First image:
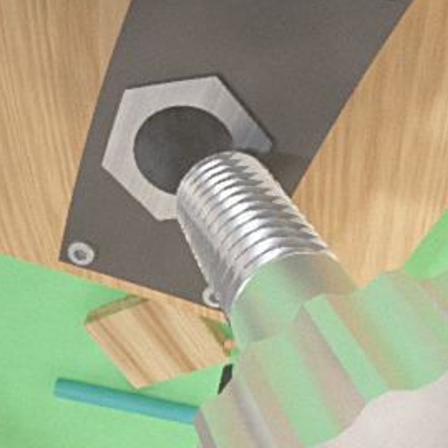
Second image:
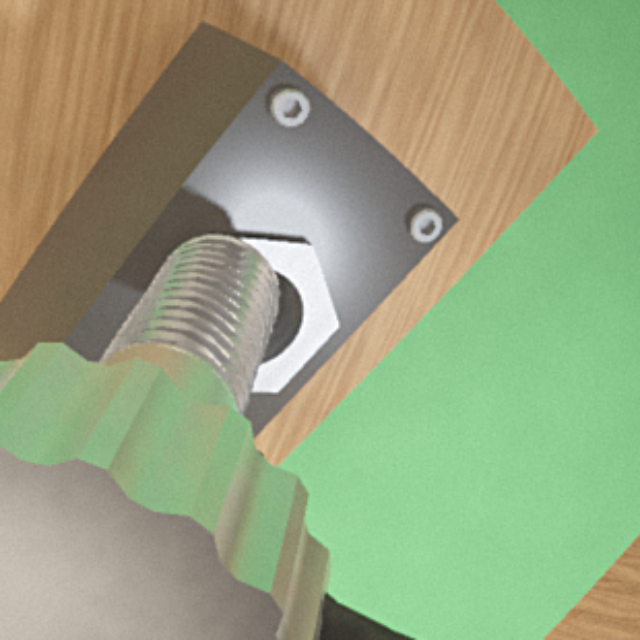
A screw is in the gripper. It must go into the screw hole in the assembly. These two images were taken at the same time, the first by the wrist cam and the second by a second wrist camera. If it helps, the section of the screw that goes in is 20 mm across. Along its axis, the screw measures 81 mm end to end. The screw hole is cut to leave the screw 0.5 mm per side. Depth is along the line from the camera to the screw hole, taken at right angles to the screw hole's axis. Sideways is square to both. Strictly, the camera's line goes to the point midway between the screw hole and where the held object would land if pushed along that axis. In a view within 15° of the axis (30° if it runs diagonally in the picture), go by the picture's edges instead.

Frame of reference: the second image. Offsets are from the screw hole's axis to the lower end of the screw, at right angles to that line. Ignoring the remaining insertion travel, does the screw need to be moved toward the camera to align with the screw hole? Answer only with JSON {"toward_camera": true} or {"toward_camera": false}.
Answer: {"toward_camera": false}
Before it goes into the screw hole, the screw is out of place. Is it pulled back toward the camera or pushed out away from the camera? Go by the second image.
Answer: Pulled back
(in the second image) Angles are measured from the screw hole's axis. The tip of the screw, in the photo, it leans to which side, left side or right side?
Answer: right
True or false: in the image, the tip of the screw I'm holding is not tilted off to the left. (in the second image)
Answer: True
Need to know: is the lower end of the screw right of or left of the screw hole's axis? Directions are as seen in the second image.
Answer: Left
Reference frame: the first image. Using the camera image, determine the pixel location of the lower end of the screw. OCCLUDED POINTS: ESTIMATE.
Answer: [223, 195]
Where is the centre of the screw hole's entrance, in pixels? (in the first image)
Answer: [183, 152]
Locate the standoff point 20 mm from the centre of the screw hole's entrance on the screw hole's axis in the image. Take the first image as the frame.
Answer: [157, 207]
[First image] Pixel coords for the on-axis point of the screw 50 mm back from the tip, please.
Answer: [318, 348]
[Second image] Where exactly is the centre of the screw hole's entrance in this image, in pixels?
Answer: [248, 319]
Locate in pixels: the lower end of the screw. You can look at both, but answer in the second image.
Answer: [221, 287]
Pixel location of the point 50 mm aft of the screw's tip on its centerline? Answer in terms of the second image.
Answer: [138, 458]
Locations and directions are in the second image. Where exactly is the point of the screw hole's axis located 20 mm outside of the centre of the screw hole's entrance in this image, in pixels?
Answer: [283, 379]
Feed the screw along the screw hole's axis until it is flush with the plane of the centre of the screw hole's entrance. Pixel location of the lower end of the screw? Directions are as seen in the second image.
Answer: [214, 275]
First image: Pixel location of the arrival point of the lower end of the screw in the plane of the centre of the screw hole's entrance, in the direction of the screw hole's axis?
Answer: [227, 183]
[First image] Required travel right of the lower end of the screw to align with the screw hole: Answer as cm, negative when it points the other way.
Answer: -1.06
